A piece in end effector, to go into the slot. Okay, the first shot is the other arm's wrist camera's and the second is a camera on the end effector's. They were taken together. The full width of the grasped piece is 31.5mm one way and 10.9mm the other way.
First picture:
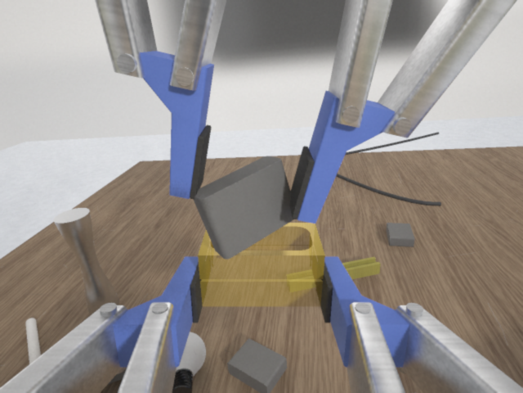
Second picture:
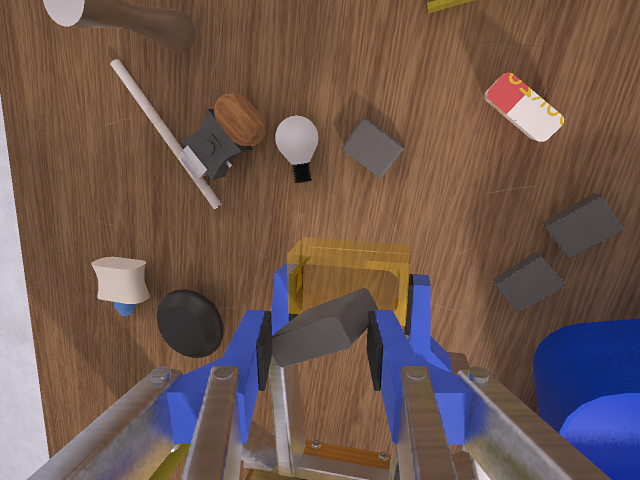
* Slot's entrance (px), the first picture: [261, 237]
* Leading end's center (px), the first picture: [257, 232]
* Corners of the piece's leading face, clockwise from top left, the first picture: [213, 249], [283, 209], [300, 216], [226, 261]
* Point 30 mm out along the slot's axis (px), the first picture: [261, 163]
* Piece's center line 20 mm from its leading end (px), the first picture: [239, 183]
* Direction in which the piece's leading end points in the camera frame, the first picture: [0.29, 0.87, 0.40]
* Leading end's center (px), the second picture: [338, 313]
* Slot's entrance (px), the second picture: [345, 289]
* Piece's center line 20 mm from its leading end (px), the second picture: [310, 339]
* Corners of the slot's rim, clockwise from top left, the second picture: [295, 263], [400, 271], [397, 317], [295, 306]
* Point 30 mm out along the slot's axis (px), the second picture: [330, 330]
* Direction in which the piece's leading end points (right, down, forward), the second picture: [0.49, -0.26, 0.83]
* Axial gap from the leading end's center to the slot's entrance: 6.0 mm
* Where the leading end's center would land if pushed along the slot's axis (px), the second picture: [341, 305]
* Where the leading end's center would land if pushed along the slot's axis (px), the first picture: [257, 247]

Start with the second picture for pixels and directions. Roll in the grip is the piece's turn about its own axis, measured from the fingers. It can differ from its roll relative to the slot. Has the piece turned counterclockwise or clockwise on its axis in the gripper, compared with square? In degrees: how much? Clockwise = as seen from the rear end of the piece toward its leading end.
Counterclockwise, 32°

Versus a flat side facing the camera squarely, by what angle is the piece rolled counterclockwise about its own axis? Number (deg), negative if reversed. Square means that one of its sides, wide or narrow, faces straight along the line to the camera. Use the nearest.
-18

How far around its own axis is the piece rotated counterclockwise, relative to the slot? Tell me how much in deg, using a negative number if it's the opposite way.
32

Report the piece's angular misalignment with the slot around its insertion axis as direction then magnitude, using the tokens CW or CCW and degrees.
CCW 32

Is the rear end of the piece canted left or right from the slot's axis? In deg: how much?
Left, 16°

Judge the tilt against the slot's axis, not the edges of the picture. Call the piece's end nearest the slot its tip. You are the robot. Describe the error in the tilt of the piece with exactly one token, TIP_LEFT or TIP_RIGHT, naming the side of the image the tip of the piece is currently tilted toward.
TIP_RIGHT

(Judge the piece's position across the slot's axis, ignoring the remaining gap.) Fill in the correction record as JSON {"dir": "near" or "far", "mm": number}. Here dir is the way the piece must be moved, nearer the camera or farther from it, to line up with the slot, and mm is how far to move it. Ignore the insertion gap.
{"dir": "near", "mm": 6.8}

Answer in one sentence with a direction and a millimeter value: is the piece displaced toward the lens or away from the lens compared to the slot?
It is displaced 6.8 mm away from the lens.

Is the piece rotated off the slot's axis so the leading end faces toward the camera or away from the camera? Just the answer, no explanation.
Toward

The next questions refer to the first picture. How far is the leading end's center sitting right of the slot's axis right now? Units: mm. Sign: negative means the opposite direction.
-1.5
